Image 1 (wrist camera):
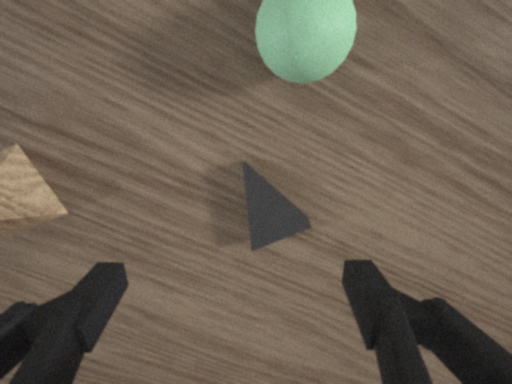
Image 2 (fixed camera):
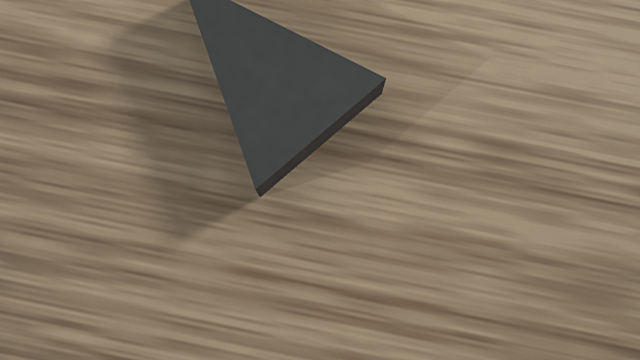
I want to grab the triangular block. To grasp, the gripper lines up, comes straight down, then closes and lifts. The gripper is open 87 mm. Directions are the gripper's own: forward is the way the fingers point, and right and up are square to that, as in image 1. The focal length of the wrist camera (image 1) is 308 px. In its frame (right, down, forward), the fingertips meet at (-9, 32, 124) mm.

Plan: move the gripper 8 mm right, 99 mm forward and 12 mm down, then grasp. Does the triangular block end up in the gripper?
Yes

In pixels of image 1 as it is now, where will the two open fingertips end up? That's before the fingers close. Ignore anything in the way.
(193, 197) and (316, 196)

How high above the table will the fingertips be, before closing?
8 mm

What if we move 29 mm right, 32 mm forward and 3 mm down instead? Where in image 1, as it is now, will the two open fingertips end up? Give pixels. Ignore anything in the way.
(209, 235) and (382, 233)

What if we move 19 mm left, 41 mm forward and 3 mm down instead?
(121, 227) and (285, 226)

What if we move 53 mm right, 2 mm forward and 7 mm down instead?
(257, 282) and (466, 280)

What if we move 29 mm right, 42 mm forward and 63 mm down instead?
(219, 311) and (361, 310)

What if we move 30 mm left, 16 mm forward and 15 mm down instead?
(81, 278) and (265, 276)

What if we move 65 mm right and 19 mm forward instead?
(284, 245) and (475, 242)

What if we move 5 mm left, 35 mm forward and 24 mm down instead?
(151, 267) and (313, 265)
